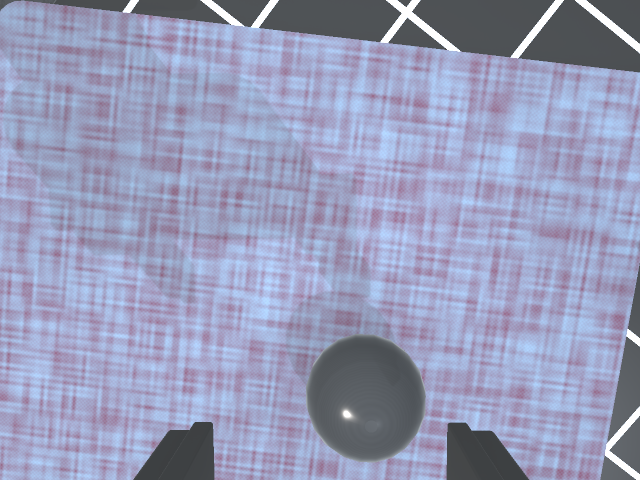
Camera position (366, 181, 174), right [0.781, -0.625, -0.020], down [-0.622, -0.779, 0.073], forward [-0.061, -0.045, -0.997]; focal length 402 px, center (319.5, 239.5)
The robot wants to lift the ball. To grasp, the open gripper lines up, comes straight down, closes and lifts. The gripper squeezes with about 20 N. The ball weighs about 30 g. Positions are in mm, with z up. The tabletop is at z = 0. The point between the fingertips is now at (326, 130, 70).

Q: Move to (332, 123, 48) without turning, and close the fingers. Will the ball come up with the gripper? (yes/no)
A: no
